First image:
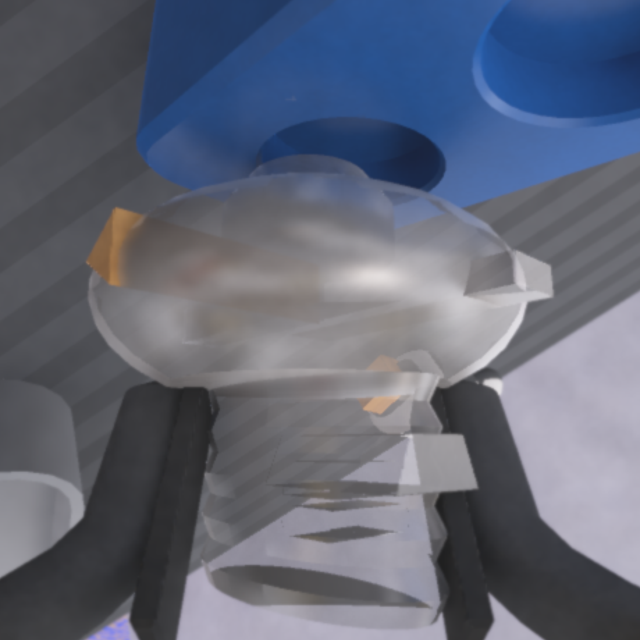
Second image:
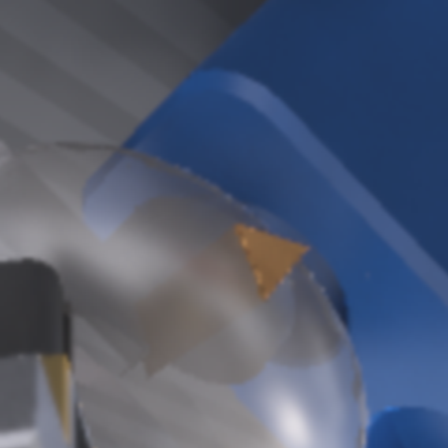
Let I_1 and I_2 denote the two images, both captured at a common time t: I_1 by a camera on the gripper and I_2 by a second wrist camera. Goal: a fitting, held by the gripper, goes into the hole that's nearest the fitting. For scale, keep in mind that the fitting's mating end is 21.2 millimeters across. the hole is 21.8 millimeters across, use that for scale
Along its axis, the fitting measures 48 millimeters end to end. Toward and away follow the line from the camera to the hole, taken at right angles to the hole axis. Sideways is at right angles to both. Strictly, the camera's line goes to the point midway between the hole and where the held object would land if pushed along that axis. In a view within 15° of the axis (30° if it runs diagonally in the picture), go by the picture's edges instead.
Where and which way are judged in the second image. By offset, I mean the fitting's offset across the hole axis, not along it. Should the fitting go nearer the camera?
No
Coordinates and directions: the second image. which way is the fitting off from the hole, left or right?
left
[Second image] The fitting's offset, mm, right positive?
-4.7 mm
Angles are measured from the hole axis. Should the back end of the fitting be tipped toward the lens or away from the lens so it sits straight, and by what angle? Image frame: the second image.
Toward the lens, 3°
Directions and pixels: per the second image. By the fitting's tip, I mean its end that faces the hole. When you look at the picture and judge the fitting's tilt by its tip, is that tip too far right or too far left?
The tip is too far left.
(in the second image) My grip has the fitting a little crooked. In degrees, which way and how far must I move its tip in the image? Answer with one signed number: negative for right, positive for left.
-2°
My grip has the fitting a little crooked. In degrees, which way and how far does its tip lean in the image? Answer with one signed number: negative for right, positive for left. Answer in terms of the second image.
2°
